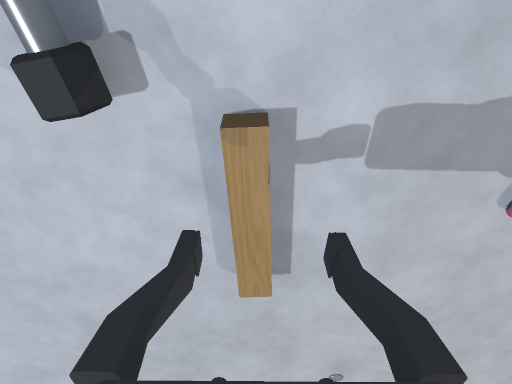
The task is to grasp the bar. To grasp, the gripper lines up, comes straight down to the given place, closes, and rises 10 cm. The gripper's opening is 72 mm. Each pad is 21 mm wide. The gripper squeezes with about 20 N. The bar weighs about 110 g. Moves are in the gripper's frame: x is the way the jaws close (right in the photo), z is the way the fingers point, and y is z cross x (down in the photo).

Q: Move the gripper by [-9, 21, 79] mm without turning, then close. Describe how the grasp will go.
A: It's held firmly, and lifts cleanly.

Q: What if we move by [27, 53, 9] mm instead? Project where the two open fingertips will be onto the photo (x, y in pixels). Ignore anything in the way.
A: [247, 289] and [349, 290]

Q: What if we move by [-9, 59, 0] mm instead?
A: [194, 305] and [298, 306]

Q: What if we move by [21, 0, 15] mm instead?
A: [238, 227] and [353, 229]

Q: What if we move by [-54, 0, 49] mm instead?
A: [136, 193] and [237, 195]

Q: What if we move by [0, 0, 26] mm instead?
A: [207, 215] and [317, 216]

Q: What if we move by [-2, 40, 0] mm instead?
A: [202, 288] and [312, 289]

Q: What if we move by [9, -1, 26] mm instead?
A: [221, 214] and [332, 216]

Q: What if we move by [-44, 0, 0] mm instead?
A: [125, 242] and [250, 244]
